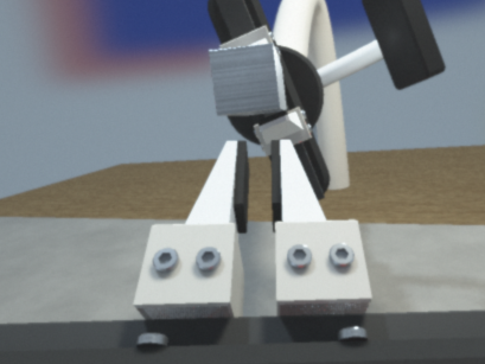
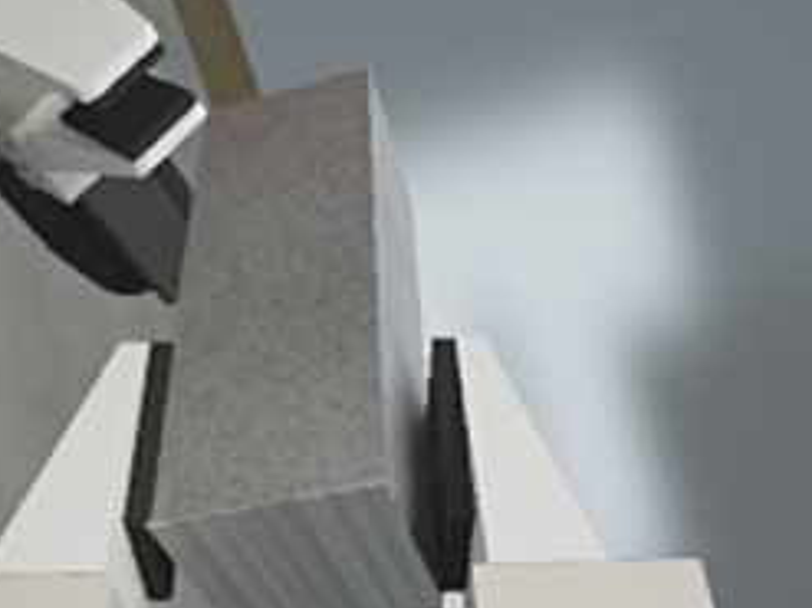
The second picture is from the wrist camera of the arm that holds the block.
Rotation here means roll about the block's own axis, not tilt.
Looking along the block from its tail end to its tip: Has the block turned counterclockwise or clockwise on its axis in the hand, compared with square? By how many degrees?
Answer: 16° counterclockwise
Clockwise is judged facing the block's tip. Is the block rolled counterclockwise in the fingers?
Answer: No
